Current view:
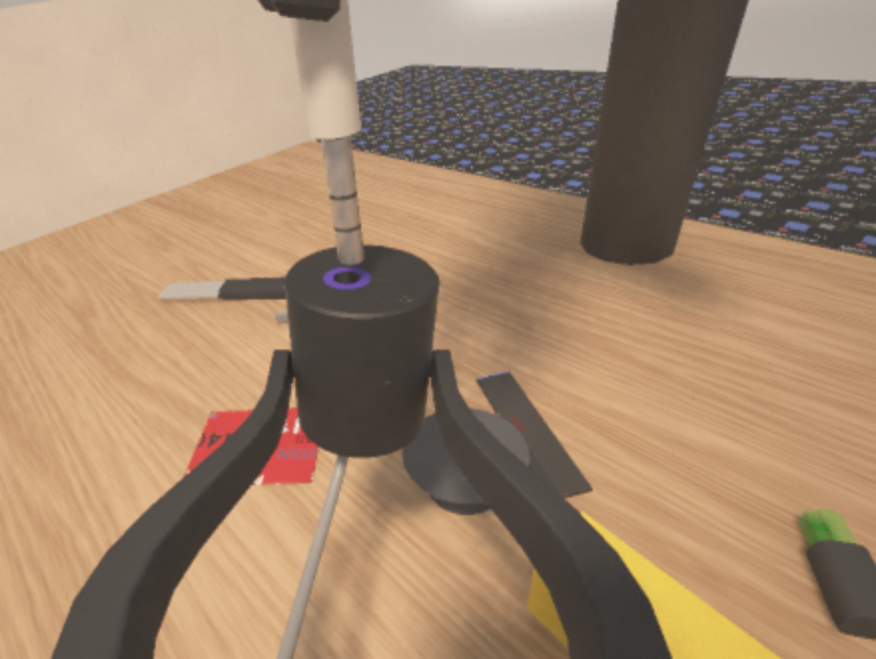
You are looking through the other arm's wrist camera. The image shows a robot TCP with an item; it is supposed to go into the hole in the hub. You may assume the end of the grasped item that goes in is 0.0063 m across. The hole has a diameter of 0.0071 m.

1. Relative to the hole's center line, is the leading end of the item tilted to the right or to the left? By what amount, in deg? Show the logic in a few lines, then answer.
Leading end at (352, 262)
30 mm back along its center line: (334, 131)
If it were straight, that would be at (351, 130)
The difference has a component of 16.1 px to the left
At about 4.76 px/mm, that's 16.1 / 4.76 = 3.4 mm
Its rear end leans asin(3.4 / 30) = 7° that way, so its leading end points to the right
=> 7° right
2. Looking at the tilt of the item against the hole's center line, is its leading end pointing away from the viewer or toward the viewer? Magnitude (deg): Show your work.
If it were straight, the item would be seen about 65° from end-on
It's seen about 64° from end-on
Its rear end leans 65 - 64 = 1° toward the viewer, so its leading end points away from the viewer
=> 1° away
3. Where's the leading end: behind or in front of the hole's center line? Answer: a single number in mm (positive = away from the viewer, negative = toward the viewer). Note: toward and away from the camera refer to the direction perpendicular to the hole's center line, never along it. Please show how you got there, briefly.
Leading end at (352, 262), hole at (346, 277)
Gap along the axis ≈ 4.6 mm
Pushed straight in, it lands at (352, 278)
Its miss has a component of 1.1 px toward the viewer
Scale that way ≈ 1.84 px/mm
Offset = 1.1 / 1.84 = 0.6 mm
=> -0.6
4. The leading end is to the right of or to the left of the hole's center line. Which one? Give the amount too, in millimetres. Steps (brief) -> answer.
Leading end at (352, 262), hole at (346, 277)
Gap along the axis ≈ 4.6 mm
Pushed straight in, it lands at (352, 278)
Its miss has a component of 5.4 px to the right
Scale that way ≈ 3.96 px/mm
Offset = 5.4 / 3.96 = 1.4 mm
=> 1.4 mm right
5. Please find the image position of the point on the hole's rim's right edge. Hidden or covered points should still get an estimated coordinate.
(360, 277)
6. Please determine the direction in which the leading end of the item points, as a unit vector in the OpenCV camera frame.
[0.11, 0.78, 0.62]
